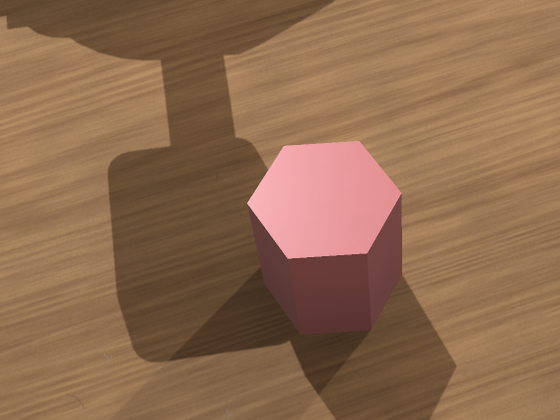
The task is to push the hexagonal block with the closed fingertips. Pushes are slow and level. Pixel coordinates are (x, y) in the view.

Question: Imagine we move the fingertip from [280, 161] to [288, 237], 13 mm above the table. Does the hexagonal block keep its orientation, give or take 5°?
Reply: No.
